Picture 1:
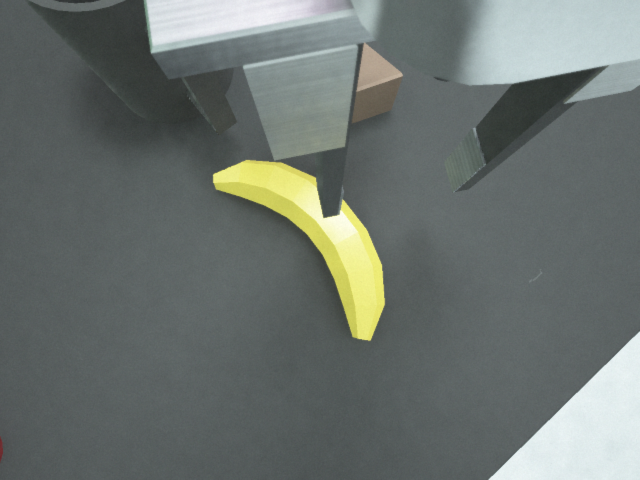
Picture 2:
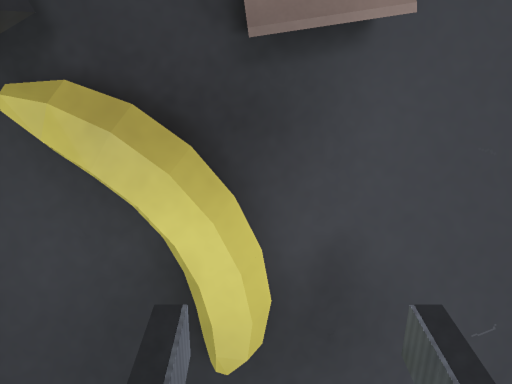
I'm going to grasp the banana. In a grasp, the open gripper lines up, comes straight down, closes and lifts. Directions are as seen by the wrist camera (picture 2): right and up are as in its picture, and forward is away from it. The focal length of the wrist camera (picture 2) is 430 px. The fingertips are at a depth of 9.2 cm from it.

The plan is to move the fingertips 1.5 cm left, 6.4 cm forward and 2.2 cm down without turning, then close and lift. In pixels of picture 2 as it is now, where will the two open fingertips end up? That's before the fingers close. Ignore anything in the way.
(175, 334) and (302, 334)

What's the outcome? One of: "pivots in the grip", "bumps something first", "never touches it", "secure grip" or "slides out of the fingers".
secure grip

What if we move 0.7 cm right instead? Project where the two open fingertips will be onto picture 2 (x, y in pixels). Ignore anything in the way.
(223, 329) and (438, 330)

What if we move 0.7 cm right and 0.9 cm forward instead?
(223, 316) and (419, 317)

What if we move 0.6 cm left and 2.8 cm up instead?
(160, 198) and (375, 199)

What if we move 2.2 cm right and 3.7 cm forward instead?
(282, 289) and (435, 290)
